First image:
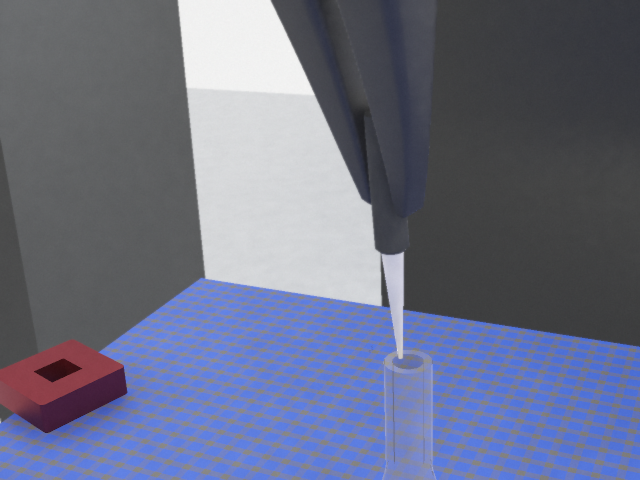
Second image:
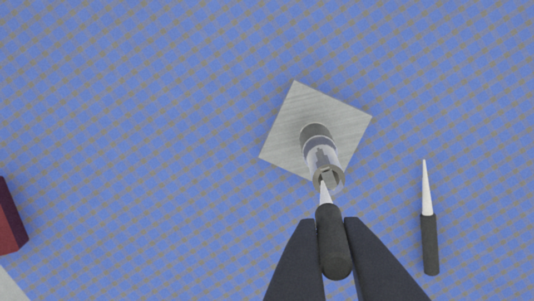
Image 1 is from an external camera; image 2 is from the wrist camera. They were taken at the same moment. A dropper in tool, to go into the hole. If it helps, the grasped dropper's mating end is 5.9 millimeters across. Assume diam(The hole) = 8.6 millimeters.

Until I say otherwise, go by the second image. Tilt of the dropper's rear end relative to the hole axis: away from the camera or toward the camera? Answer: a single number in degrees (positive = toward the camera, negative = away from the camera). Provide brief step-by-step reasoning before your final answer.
If it were straight, the dropper would be seen about 18° from end-on
It's seen about 20° from end-on
Its rear end leans 20 - 18 = 2° away from the camera, so its tip points toward the camera
=> -2
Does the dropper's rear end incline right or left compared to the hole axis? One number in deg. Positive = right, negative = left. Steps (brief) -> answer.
Tip at (322, 181)
50 mm back along its center line: (331, 236)
If it were straight, that would be at (336, 229)
The difference has a component of 6.7 px left
At about 3.22 px/mm, that's 6.7 / 3.22 = 2.1 mm
Its rear end leans asin(2.1 / 50) = 2° that way, so its tip points right
=> -2
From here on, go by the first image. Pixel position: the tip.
(400, 357)
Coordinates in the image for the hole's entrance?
(408, 361)
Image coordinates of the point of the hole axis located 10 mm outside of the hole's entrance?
(407, 328)
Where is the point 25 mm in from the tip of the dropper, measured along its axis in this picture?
(394, 274)
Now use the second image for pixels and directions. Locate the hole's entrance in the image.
(328, 180)
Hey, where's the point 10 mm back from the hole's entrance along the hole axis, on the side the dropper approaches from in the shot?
(331, 187)
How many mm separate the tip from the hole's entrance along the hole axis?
0.2 mm
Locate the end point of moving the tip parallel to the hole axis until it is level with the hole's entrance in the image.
(322, 181)
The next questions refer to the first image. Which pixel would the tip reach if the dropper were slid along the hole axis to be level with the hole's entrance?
(400, 358)
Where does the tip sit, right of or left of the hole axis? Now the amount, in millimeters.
2.0 mm left
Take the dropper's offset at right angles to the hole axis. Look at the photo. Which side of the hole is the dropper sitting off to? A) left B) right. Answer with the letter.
A
